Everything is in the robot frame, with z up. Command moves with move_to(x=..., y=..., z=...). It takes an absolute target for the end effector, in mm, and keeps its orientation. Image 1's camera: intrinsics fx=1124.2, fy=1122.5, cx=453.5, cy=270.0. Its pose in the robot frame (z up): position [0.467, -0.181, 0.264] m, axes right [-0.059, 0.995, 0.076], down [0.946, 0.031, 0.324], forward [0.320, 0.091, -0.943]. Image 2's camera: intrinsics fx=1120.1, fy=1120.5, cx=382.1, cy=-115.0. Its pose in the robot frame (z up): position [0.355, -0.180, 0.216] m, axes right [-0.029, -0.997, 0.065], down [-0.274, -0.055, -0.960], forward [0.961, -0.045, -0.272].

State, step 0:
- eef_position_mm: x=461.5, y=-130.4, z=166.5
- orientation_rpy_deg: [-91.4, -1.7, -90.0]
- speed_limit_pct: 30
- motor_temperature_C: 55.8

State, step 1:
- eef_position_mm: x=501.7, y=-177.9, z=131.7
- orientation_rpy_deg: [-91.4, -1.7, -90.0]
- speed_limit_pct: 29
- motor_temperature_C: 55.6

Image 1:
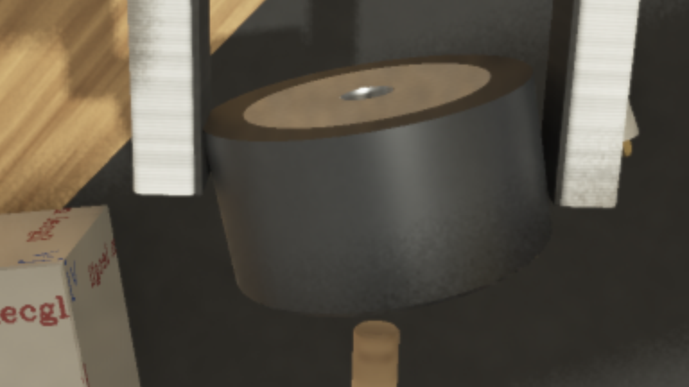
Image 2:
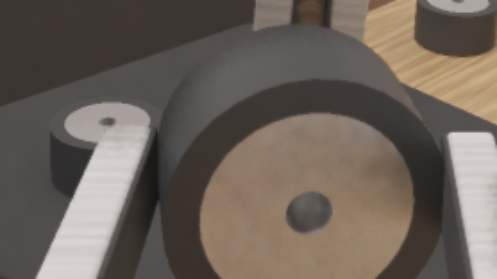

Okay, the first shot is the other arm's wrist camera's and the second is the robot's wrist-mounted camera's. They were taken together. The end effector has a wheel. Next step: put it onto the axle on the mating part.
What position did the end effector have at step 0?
x=461.5, y=-130.4, z=166.5
